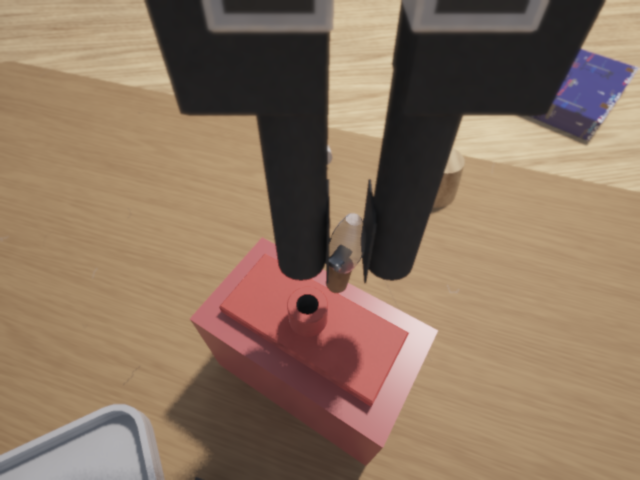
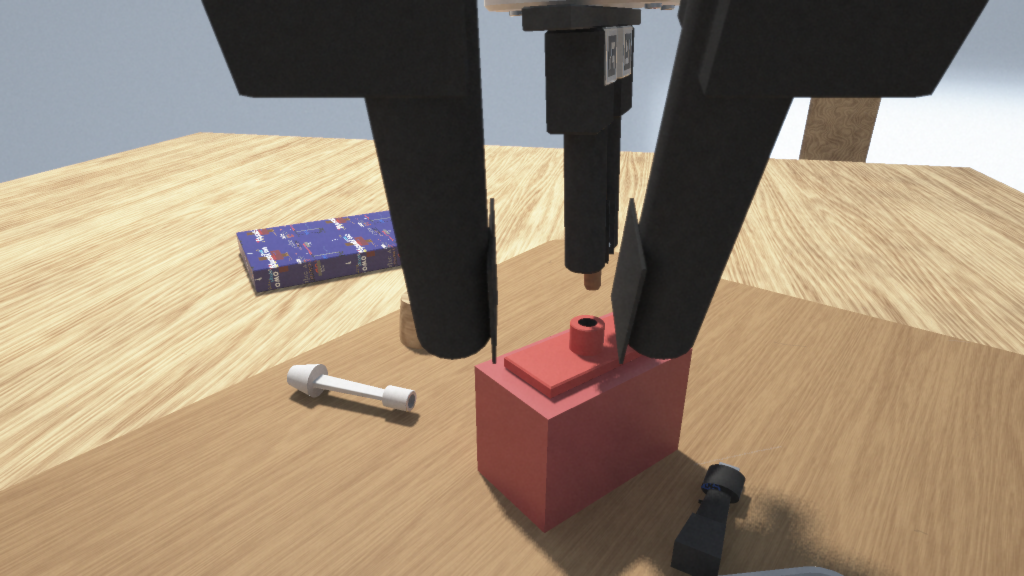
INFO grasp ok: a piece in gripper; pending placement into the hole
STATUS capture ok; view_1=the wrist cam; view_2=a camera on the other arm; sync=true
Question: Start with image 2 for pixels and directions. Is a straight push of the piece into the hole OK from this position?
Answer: No. Tilt the piece's top 2° to the right and 8° toward the viewer, pivoting on its tip. Shift the piece 1.1 mm to the left and 9.0 mm toward the viewer. Then guide it straight in.
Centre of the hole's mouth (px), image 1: (307,304)
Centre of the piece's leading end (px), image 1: (335,286)
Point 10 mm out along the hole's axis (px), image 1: (306,289)
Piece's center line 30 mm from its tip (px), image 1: (353,221)
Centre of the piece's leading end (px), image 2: (592,288)
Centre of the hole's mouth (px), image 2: (587,322)
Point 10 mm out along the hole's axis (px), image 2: (588,299)
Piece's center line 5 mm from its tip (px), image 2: (592,276)
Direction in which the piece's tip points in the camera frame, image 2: [0.02, 0.96, 0.29]
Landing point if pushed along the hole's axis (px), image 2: (590,312)
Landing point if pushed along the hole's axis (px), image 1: (334,301)
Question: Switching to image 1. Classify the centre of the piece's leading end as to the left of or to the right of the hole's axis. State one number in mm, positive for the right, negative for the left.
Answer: +9.0
